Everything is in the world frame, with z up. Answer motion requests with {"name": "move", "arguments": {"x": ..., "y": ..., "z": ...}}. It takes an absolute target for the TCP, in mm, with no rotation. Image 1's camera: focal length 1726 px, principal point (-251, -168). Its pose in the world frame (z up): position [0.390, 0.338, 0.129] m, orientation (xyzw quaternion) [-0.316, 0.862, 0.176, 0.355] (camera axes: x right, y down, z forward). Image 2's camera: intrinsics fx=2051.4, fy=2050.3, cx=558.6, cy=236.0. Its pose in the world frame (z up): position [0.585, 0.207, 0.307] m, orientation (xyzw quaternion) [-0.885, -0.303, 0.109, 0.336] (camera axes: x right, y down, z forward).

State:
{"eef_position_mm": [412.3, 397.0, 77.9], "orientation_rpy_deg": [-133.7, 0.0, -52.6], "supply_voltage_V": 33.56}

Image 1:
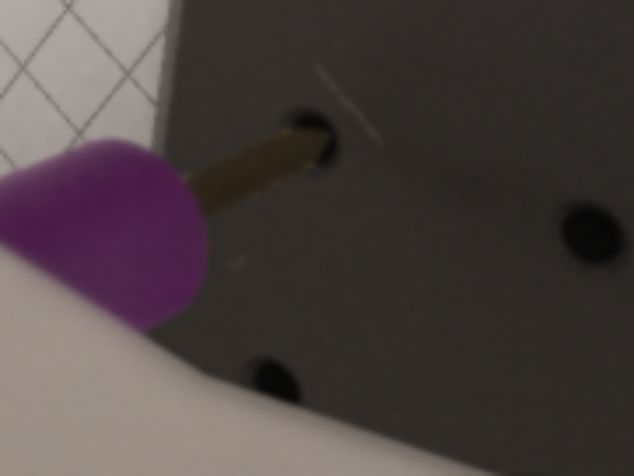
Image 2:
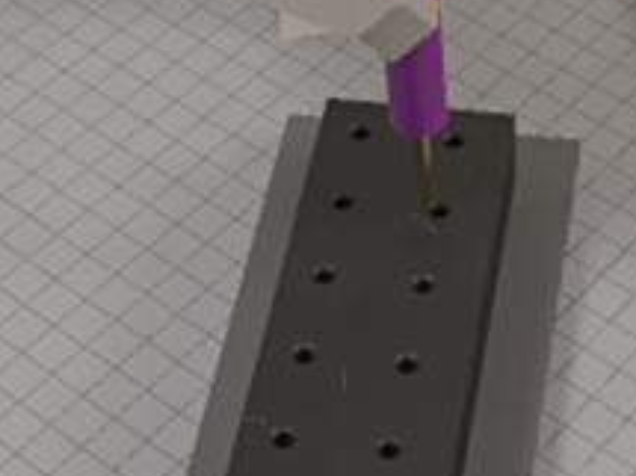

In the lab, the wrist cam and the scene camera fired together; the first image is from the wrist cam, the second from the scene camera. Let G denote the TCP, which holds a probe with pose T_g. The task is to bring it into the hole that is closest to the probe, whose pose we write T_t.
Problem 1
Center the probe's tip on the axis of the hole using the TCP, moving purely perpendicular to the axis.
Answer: {"name": "move", "arguments": {"x": 413.2, "y": 399.1, "z": 77.9}}
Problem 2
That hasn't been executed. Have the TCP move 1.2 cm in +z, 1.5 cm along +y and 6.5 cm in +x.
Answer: {"name": "move", "arguments": {"x": 477.3, "y": 412.0, "z": 89.9}}
